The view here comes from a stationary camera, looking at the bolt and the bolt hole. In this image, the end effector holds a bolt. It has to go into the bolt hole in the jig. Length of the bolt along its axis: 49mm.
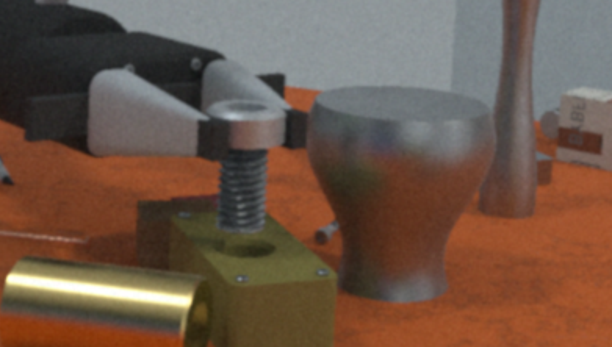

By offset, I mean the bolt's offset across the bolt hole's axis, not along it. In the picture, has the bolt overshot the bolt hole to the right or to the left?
It has overshot to the left.
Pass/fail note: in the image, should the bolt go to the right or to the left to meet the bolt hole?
To the right
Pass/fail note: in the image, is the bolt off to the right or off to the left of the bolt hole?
Off to the left
